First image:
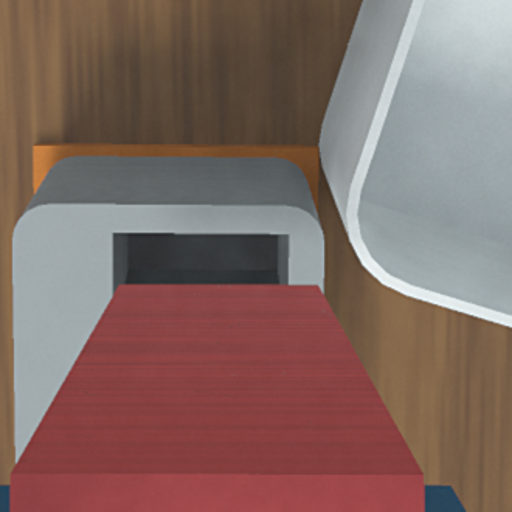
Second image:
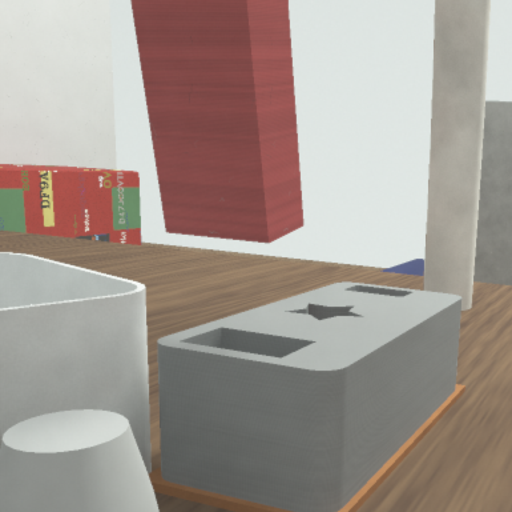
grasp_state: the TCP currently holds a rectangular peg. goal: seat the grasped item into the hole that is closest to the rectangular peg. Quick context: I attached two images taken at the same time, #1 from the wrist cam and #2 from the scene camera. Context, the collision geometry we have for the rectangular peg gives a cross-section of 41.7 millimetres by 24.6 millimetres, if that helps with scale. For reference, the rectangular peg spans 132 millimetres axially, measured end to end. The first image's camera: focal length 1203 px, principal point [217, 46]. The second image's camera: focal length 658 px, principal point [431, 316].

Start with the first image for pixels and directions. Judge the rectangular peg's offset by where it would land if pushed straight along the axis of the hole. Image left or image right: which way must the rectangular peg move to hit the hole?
Image left
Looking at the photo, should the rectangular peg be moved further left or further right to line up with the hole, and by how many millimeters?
Further left, 4.4 mm
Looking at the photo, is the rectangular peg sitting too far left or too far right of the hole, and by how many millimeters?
Too far right, 4.4 mm
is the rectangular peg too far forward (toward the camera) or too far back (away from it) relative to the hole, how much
too far forward, 1.4 mm
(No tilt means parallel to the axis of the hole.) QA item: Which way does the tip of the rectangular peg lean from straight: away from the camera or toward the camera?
The tip leans 10° away from the camera.
